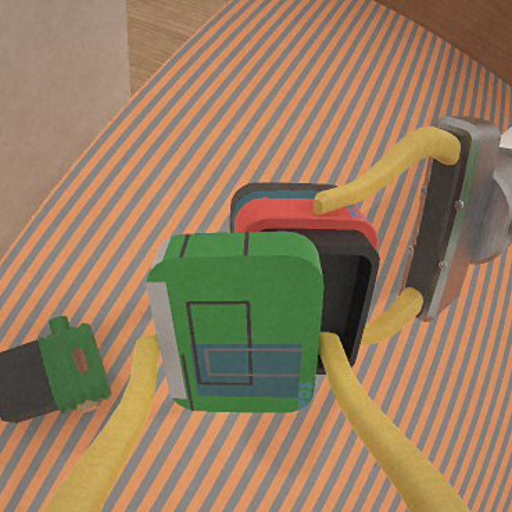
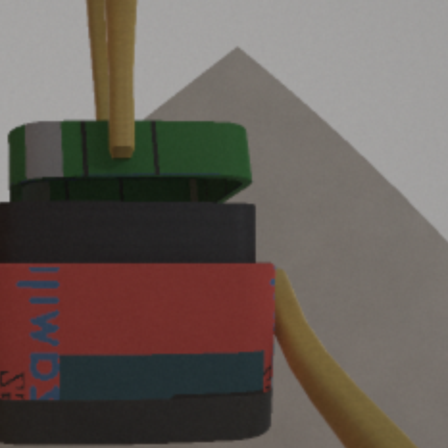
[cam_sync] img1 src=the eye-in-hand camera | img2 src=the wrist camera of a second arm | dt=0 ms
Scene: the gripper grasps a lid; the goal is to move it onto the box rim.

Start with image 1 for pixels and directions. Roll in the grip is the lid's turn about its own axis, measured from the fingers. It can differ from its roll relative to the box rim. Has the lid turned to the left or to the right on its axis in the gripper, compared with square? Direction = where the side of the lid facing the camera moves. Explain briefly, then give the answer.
Across its leading end, its midline runs from (167, 317) to (315, 317)
Square in the fingers, that would run from (166, 312) to (314, 322)
So it's rolled about 5° to the left
Answer: left
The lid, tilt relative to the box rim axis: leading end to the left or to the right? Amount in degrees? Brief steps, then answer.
Leading end at (240, 317)
10 mm back along its center line: (238, 338)
If it were straight, that would be at (243, 337)
The difference has a component of 5.0 px to the left
At about 3.46 px/mm, that's 5.0 / 3.46 = 1.4 mm
Its rear end leans asin(1.4 / 10) = 8° that way, so its leading end points to the right
Answer: right, 8°
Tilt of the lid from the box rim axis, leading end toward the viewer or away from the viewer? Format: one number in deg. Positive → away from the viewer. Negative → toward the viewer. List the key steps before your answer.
Leading end at (240, 317)
10 mm back along its center line: (238, 338)
If it were straight, that would be at (243, 337)
The difference has a component of 0.0 px away from the viewer
At about 2.73 px/mm, that's 0.0 / 2.73 = 0.0 mm
Its rear end leans asin(0.0 / 10) = 0° that way
Answer: 0
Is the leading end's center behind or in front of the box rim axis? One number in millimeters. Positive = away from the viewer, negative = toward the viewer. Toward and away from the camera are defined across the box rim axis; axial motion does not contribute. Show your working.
Image 1: leading end at (240, 317), box rim at (311, 316)
Image 2: leading end at (124, 199), box rim at (120, 208)
Let g be the gap along the axis, d the offset away from image 1's camera, and s the offset to the right in image 1
s ≈ -21.8 mm
In image 1 it looks -7.4 mm out along the axis: 0.62 g + 0.78 d + 0.1 s = -7.4
In image 2 it looks 2.3 mm out along the axis: 1.0 g + 0.03 d + 0.07 s = 2.3
Solving: g = 4.1 mm, d = -10.0 mm
Answer: -10.0
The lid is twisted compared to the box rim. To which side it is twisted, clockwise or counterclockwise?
Counterclockwise
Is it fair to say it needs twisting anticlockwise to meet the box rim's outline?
No
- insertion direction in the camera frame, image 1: [0.01, -0.61, 0.79]
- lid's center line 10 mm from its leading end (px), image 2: (121, 162)
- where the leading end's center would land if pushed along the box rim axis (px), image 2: (124, 215)
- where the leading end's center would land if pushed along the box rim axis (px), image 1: (239, 309)
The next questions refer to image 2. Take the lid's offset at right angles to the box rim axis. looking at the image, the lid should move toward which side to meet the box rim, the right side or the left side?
the left side
